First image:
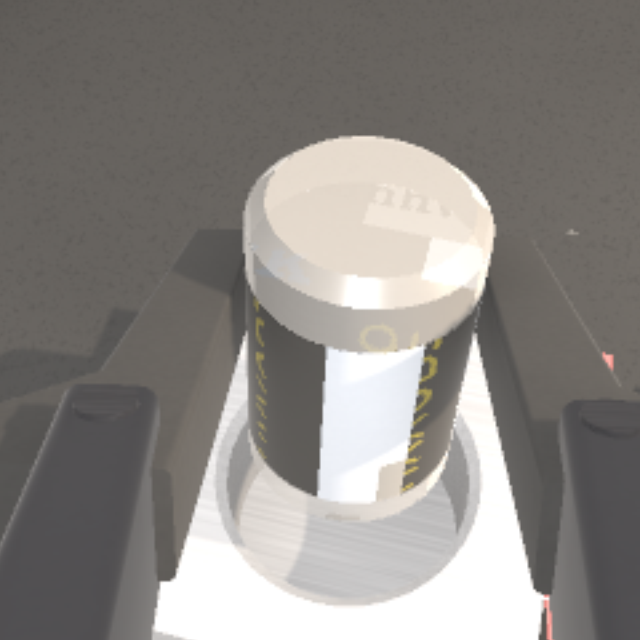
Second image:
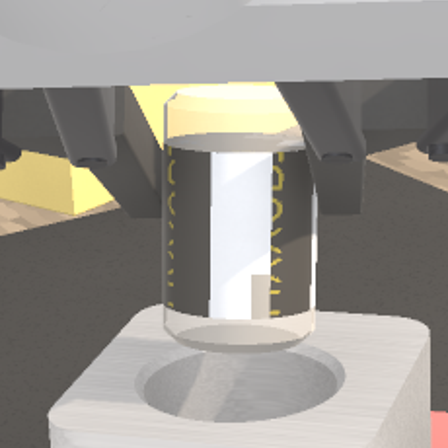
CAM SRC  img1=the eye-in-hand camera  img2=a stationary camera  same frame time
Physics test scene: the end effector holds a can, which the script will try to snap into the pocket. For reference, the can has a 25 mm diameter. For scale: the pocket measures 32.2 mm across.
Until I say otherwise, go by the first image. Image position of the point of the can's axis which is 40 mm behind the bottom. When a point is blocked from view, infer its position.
(370, 207)
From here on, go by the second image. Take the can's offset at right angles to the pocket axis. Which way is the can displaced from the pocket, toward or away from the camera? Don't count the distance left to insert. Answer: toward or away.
away
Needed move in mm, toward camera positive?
1.0 mm
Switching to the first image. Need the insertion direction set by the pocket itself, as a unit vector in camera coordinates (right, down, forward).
[0.00, 0.60, 0.80]
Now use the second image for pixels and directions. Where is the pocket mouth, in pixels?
(239, 377)
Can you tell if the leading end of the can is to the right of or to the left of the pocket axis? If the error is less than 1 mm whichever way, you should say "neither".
neither
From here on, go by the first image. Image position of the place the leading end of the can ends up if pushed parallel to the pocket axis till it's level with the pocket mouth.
(348, 463)
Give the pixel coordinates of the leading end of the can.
(348, 441)
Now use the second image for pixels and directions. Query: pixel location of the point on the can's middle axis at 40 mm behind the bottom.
(241, 96)
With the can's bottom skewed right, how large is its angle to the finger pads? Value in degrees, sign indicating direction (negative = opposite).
-3
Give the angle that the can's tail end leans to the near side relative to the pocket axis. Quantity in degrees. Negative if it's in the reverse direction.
-9
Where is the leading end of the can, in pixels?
(238, 338)
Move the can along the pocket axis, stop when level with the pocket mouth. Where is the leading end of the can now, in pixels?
(240, 375)
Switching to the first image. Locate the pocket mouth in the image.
(348, 471)
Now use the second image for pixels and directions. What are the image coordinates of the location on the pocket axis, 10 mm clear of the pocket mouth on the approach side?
(236, 321)
